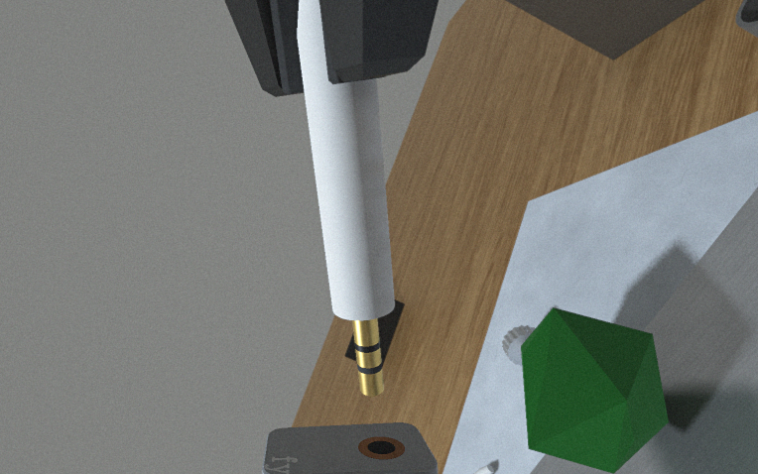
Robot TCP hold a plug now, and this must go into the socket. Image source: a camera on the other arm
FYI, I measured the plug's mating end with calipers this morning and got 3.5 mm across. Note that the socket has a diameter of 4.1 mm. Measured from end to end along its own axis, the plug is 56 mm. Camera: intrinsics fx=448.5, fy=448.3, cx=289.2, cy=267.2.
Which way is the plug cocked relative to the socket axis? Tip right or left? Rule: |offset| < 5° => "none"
none

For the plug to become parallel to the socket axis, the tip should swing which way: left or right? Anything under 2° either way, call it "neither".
left

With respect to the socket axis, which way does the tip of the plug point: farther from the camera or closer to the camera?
farther

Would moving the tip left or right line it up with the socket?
right

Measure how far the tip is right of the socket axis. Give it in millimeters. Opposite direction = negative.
-1

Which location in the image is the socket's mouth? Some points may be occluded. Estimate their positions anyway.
(381, 447)

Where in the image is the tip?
(372, 391)

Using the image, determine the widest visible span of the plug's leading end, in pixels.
17 px

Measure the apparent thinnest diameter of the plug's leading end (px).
10 px

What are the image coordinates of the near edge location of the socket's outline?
(381, 454)

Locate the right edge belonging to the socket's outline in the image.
(395, 448)

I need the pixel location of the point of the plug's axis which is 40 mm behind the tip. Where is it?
(342, 109)

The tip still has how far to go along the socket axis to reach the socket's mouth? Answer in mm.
8 mm

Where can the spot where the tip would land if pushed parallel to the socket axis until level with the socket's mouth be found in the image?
(374, 446)

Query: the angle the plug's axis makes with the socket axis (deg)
15°

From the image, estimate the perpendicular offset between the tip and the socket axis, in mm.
1 mm
